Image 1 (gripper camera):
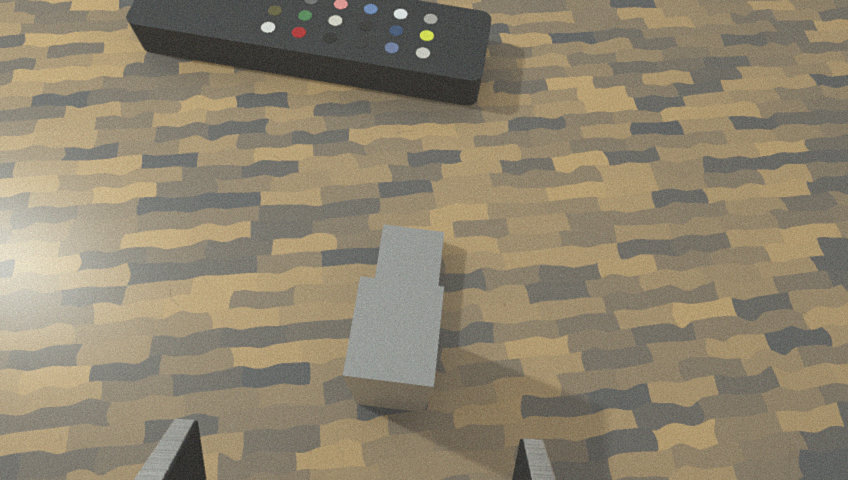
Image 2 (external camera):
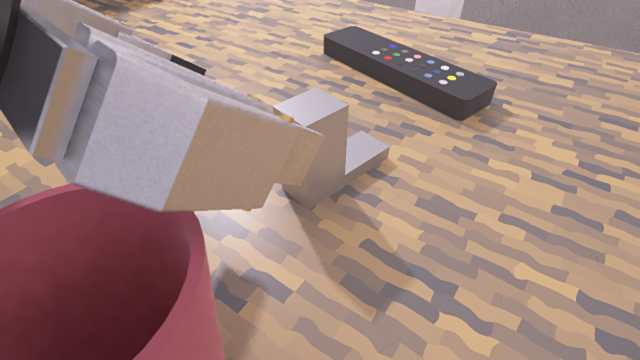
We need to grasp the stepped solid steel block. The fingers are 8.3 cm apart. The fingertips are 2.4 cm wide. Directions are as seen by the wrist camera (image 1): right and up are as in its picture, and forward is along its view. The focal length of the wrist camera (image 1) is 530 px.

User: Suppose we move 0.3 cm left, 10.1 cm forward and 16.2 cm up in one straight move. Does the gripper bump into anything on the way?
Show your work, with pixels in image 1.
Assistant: Path of the gripper's tip: (359, 462) to (378, 17)
Height above the table: 6.9 cm to 4.4 cm
Nothing is in the way.
Answer: No

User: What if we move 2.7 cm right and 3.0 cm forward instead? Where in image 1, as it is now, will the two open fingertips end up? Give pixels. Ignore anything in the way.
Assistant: (323, 416) and (579, 431)

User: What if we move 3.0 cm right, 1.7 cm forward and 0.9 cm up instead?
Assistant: (327, 398) and (602, 414)

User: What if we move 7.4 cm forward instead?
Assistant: (279, 380) and (483, 392)

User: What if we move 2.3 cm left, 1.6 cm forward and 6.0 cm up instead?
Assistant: (147, 228) and (427, 246)

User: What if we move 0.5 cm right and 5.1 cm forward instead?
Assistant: (276, 396) and (504, 410)
